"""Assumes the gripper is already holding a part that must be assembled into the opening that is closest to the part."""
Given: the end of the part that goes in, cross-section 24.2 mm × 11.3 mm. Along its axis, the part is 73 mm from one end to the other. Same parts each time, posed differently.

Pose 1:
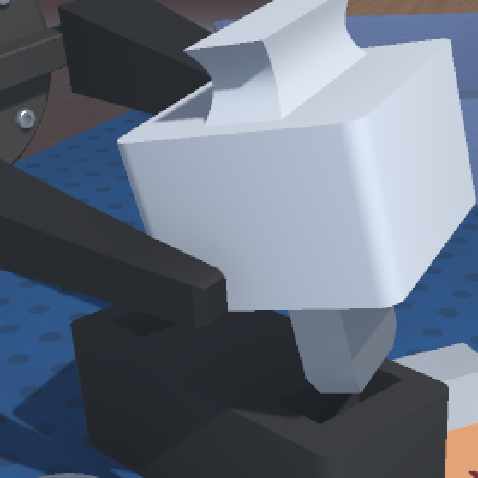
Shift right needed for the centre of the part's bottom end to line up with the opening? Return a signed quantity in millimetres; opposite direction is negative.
-3.7
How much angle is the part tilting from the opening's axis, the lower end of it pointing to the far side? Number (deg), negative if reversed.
-1
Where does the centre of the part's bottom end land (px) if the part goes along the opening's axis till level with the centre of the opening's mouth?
(357, 402)
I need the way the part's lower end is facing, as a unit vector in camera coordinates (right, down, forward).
[0.19, 0.84, 0.50]

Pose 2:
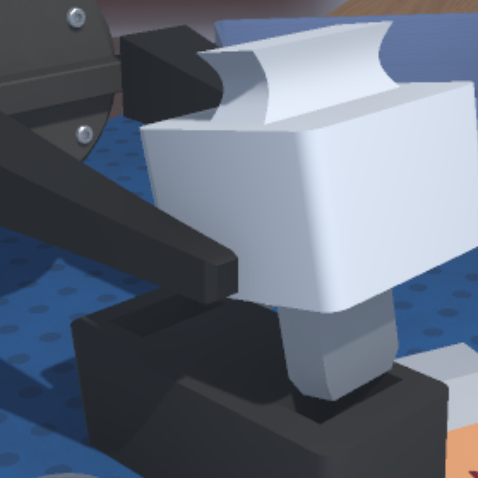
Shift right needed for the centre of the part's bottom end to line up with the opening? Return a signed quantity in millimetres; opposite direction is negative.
-1.6
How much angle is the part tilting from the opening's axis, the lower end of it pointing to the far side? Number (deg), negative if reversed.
-7
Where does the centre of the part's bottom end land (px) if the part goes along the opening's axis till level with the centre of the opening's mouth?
(347, 385)
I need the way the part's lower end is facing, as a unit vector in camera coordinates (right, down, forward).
[0.11, 0.91, 0.40]

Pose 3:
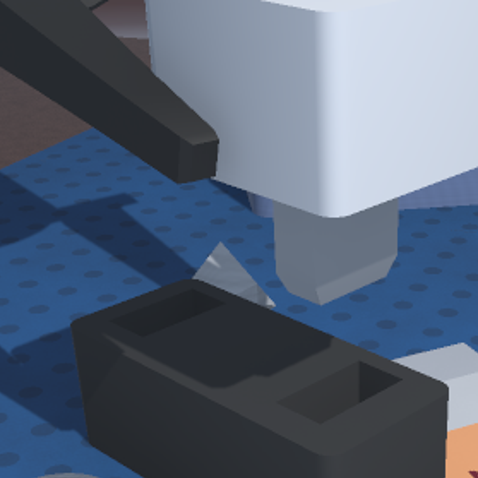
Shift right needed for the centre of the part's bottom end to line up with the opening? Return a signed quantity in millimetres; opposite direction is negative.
0.2
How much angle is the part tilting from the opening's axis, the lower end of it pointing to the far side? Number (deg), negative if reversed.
0
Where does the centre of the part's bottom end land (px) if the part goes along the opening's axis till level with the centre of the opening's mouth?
(339, 393)
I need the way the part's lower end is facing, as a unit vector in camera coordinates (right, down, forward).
[-0.01, 0.86, 0.52]

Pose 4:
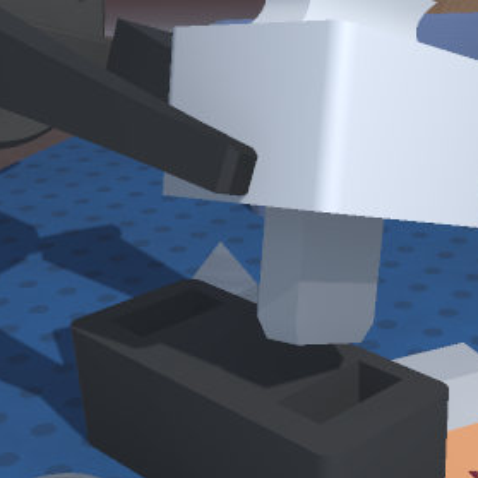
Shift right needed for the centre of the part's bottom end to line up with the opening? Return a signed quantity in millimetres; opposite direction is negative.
5.3
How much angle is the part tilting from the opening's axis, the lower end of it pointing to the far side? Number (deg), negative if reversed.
-20
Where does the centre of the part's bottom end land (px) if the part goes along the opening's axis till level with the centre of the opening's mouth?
(316, 392)
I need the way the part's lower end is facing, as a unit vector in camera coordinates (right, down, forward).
[-0.10, 0.98, 0.18]

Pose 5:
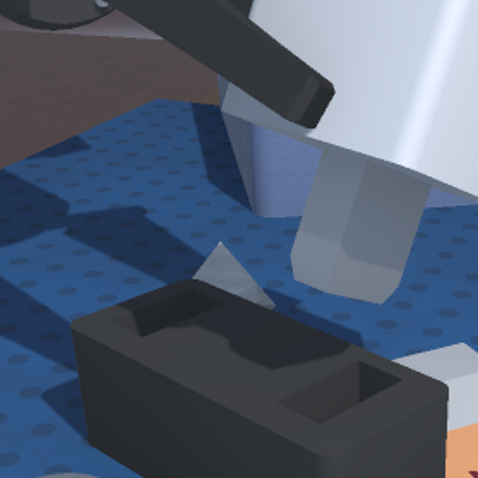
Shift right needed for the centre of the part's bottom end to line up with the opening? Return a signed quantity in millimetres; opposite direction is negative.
0.0
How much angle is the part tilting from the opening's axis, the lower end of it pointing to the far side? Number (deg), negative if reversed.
-19
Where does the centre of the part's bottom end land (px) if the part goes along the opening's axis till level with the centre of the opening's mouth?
(340, 390)
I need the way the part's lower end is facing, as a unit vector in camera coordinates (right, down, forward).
[-0.32, 0.93, 0.18]

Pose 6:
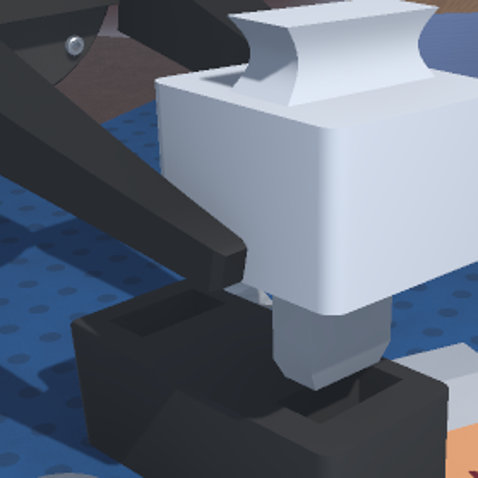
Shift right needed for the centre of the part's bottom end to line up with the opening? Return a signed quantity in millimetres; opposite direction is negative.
1.7
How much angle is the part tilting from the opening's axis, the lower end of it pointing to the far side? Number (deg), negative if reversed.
-2
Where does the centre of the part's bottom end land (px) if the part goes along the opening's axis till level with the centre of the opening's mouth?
(333, 396)
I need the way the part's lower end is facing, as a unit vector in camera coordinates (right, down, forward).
[-0.04, 0.87, 0.48]

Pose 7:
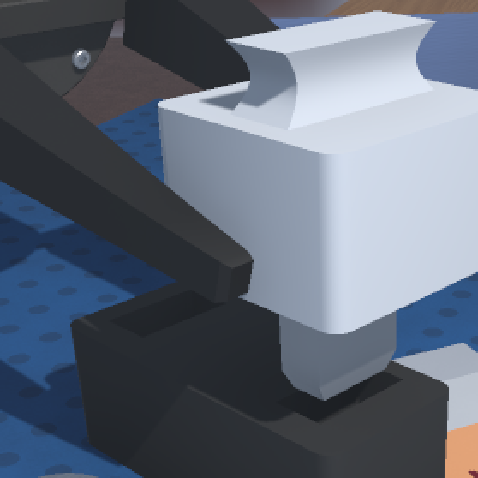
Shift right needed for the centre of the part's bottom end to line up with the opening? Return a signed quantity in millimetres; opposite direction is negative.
0.0
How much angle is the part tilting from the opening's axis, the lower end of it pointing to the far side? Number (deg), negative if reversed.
0
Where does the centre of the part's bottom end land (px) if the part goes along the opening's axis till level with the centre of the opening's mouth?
(340, 390)
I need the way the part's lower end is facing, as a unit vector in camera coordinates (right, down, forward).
[-0.01, 0.86, 0.51]

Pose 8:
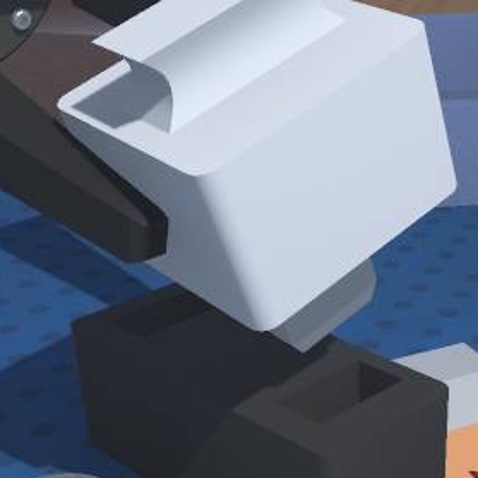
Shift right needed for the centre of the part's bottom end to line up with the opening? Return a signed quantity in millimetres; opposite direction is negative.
3.3
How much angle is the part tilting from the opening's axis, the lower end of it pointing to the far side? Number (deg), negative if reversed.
15
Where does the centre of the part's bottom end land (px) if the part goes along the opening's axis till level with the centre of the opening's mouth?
(325, 385)
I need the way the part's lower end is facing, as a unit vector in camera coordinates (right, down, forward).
[0.21, 0.68, 0.70]
